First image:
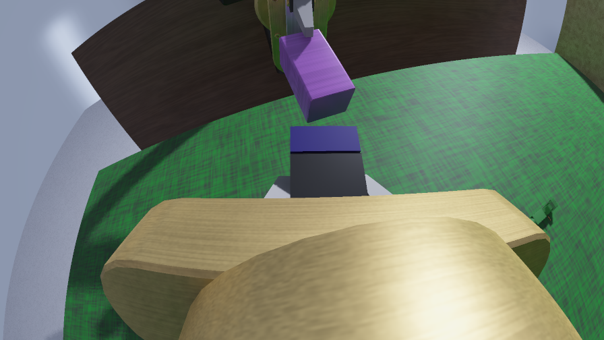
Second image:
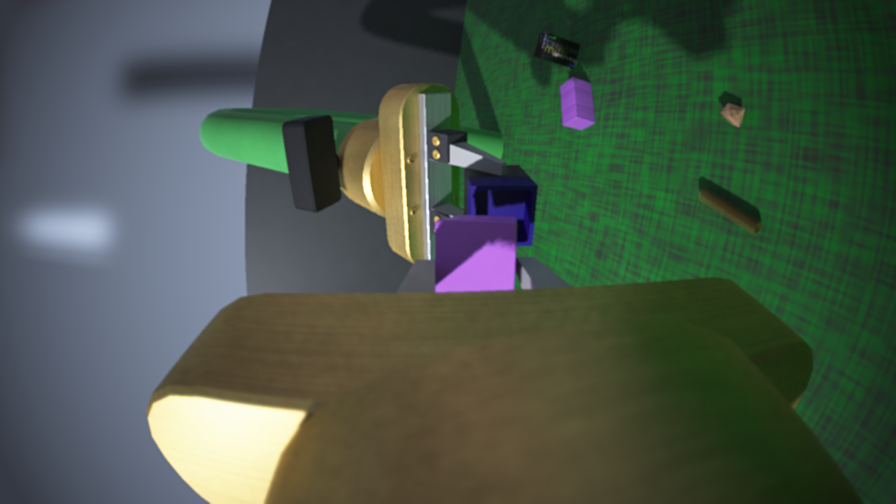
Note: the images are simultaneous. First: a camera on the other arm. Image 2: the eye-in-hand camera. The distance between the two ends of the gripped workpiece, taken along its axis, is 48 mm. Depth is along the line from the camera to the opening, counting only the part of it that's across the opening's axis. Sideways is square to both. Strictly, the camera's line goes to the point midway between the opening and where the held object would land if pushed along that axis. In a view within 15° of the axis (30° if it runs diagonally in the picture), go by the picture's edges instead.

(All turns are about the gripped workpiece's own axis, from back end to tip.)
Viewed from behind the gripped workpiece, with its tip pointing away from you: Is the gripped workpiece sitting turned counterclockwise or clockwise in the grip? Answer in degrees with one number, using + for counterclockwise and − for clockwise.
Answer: -2
